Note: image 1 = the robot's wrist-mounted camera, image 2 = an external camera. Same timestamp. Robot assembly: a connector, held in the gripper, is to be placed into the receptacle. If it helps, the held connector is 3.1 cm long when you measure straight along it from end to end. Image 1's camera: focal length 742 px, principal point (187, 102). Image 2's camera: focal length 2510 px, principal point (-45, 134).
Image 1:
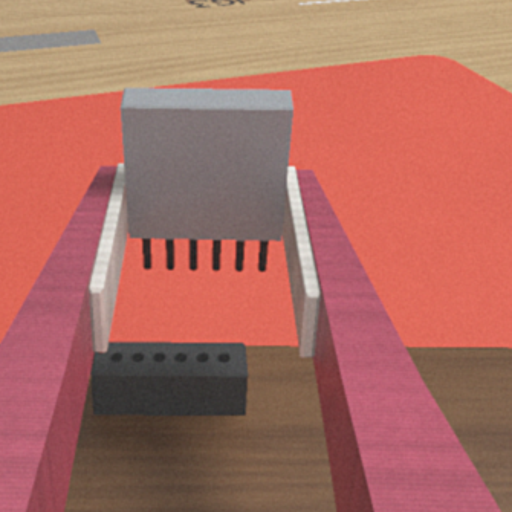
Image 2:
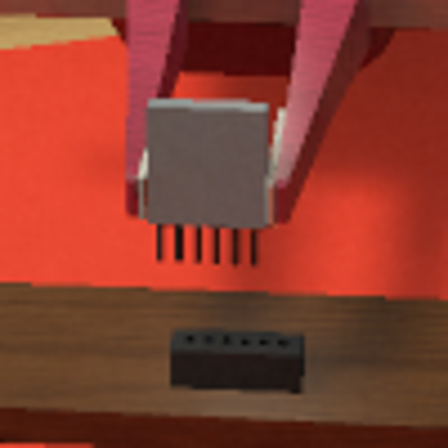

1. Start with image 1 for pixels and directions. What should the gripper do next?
Tilt the connector's top 10 degrees away from the camera, pivoting on its tip. Shift the connector 5.4 mm left. Then guide it straight in.
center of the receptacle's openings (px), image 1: (169, 356)
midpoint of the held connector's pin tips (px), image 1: (204, 267)
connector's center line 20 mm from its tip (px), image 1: (206, 166)
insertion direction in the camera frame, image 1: [0.00, 0.91, 0.42]
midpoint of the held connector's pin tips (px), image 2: (206, 262)
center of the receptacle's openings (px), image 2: (236, 340)
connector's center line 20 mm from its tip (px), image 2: (207, 162)
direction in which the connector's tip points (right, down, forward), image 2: [0.03, 0.94, 0.34]
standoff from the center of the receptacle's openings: 17.5 mm
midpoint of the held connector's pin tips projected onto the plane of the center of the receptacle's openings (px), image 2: (208, 340)
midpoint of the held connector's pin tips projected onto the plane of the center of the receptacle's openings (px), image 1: (203, 355)
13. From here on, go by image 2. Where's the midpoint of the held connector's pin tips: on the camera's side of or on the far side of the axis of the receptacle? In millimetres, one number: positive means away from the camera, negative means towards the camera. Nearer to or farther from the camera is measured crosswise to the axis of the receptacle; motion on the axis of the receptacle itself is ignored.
0.2
